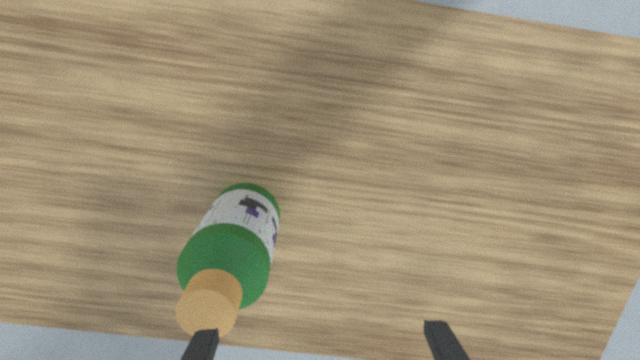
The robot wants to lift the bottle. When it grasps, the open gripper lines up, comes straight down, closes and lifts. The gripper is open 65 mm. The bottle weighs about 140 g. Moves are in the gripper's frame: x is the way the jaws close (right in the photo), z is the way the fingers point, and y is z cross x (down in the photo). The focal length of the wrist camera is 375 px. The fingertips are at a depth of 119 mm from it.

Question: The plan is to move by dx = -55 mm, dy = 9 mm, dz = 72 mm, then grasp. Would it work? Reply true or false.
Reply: false

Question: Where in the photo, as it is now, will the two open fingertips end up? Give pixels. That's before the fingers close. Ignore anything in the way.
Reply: [145, 251] and [273, 247]

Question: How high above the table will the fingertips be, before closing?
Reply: 95 mm

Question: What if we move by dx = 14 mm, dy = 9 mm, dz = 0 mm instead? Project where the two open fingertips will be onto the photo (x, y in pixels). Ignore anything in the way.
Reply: [264, 355] and [463, 347]
